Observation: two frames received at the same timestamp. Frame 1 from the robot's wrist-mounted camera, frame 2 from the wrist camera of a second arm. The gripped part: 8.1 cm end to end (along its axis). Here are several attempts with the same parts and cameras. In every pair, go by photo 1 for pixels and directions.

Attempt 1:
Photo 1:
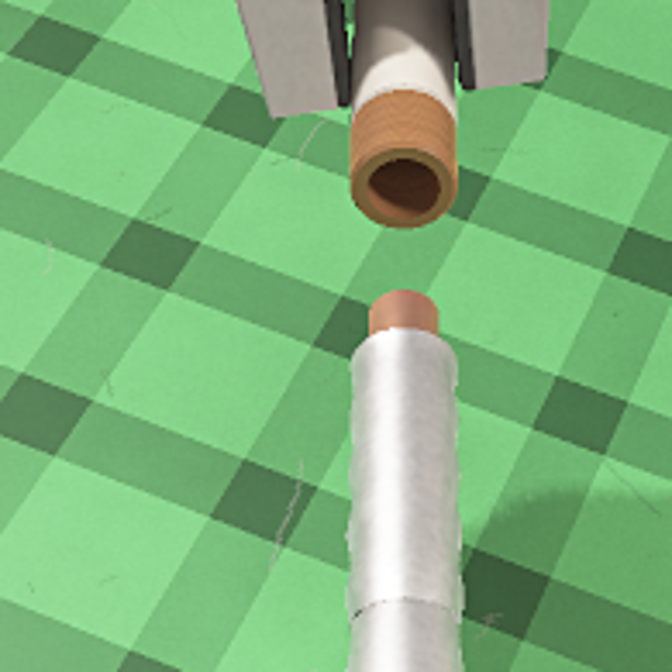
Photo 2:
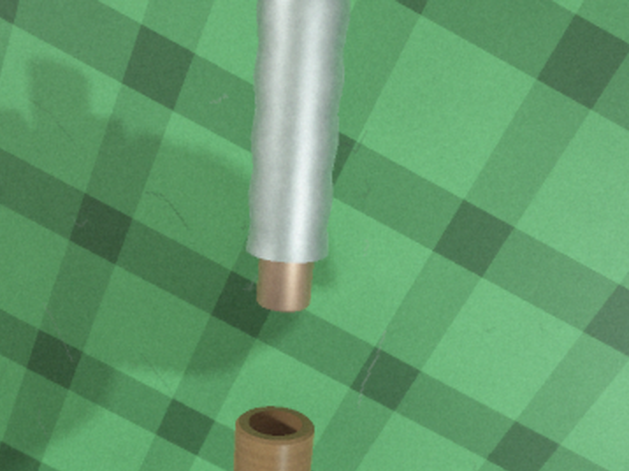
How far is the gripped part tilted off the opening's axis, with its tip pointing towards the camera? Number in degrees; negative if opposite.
0

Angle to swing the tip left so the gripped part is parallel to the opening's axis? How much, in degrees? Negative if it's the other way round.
0

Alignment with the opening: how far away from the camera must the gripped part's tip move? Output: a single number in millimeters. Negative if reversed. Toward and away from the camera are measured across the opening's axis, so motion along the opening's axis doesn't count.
0.2

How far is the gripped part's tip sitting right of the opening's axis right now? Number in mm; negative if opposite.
0.0

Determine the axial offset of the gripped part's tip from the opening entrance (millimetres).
14.7 mm

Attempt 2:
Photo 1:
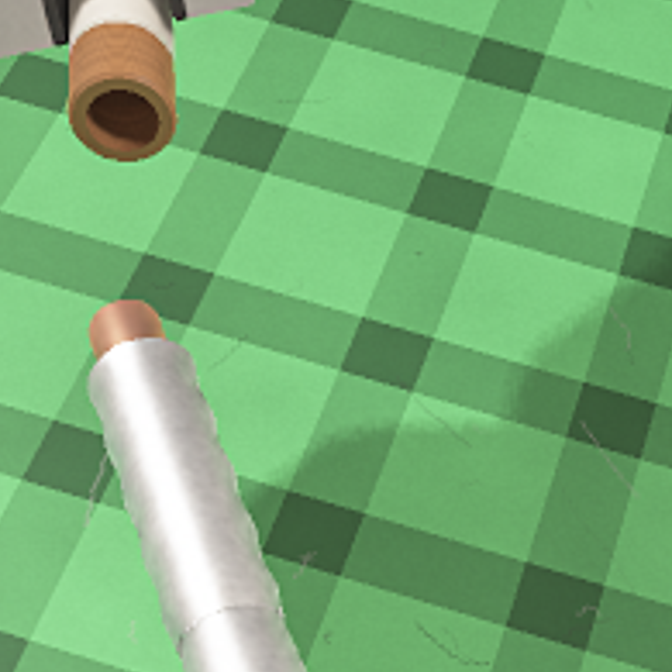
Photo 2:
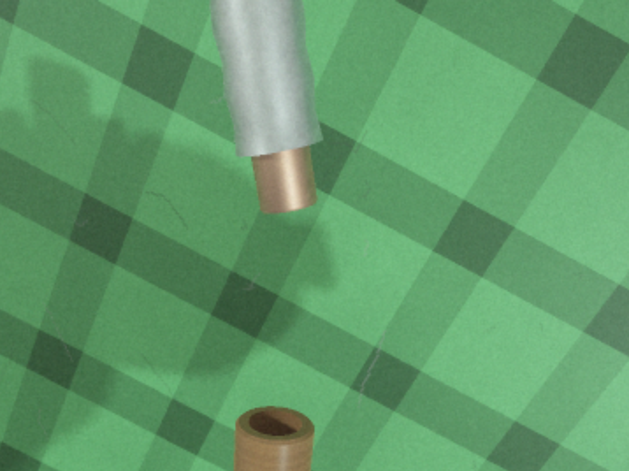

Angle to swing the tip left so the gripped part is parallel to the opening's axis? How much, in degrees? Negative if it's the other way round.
-14

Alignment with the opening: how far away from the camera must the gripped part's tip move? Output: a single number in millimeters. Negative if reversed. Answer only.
1.4

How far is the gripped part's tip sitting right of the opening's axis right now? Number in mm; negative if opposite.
-0.2

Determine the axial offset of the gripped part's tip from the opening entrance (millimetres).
25.1 mm

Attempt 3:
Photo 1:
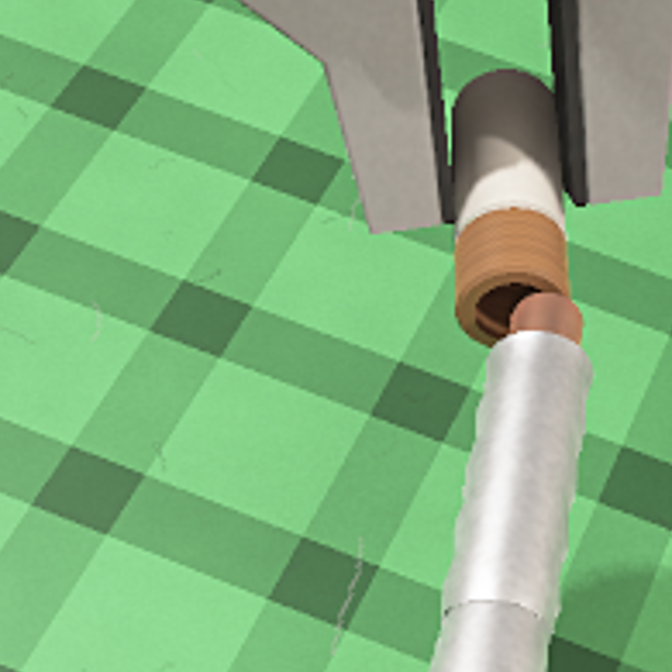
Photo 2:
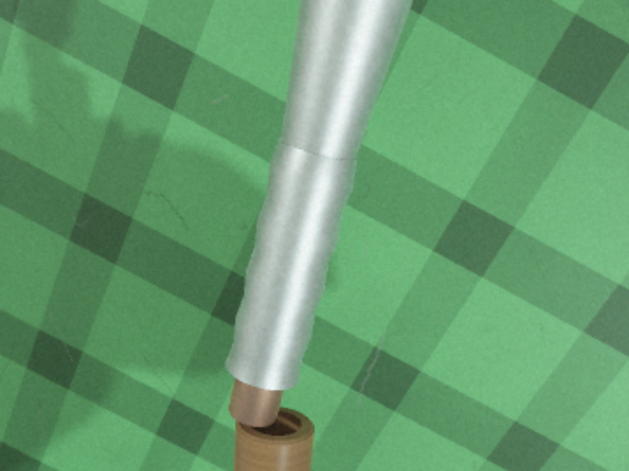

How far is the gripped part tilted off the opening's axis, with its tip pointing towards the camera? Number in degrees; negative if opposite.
-1

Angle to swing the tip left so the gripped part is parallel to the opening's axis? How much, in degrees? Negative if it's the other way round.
10

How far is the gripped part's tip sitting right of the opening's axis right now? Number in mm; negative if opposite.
2.8

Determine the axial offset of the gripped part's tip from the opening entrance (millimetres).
0.9 mm
